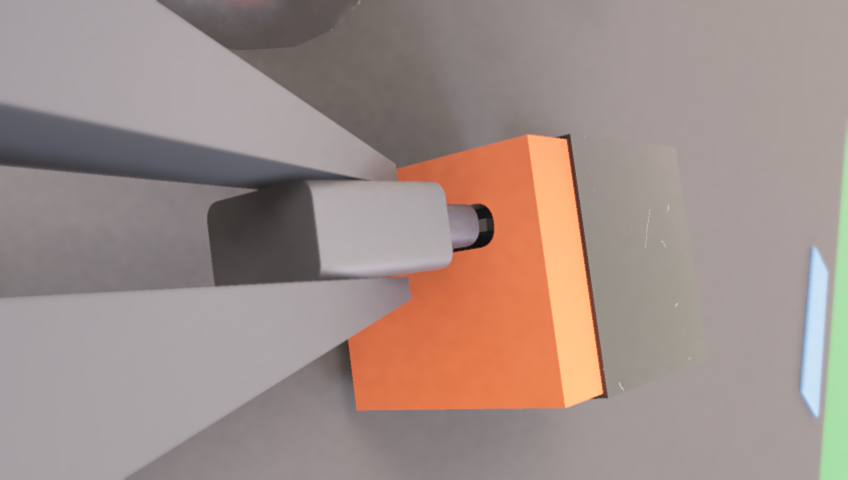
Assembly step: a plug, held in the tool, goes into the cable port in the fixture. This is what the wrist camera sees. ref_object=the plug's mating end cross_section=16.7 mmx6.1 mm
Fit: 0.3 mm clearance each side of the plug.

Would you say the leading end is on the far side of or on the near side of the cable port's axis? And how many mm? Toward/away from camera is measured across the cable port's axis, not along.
Near side, 1 mm

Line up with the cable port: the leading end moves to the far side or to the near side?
Far side

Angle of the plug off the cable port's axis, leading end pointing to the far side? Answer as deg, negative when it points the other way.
0

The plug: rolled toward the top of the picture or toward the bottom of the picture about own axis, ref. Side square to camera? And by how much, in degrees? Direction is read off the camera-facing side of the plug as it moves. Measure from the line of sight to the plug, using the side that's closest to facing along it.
Up, 5°

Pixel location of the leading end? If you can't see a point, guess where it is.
(433, 230)

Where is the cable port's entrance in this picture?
(448, 231)

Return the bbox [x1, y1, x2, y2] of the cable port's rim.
[405, 203, 494, 257]

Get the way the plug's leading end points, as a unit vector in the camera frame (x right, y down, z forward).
[0.63, -0.04, 0.77]

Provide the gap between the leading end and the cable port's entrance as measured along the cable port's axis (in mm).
5 mm

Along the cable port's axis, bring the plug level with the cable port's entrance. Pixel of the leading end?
(455, 229)
